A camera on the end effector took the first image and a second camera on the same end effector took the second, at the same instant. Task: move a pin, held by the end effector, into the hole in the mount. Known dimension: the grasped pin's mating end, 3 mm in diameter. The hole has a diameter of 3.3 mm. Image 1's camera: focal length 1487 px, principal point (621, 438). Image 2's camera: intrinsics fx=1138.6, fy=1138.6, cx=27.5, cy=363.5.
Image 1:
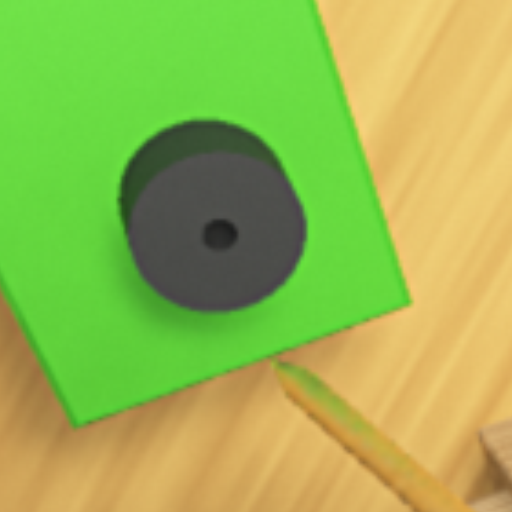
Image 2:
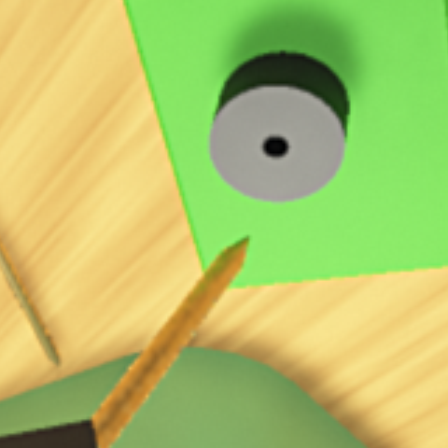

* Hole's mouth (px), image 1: (219, 234)
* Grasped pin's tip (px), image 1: (273, 361)
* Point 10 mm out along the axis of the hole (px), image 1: (237, 280)
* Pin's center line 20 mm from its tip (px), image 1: (398, 471)
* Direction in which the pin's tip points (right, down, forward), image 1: [-0.62, -0.45, 0.64]
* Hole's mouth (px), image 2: (275, 146)
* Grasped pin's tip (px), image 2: (248, 237)
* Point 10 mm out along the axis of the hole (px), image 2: (266, 193)
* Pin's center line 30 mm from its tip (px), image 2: (116, 412)
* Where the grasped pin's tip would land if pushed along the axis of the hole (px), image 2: (269, 131)
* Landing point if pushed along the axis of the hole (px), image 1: (230, 253)

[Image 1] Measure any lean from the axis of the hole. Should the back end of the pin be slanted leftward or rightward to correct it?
It should be slanted leftward.

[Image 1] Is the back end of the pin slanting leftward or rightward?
It slants rightward.

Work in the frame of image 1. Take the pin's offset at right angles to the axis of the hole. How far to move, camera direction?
2.2 mm toward the camera.

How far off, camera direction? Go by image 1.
2.2 mm too far from the camera.

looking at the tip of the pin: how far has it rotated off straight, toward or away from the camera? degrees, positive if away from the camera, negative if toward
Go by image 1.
-5°
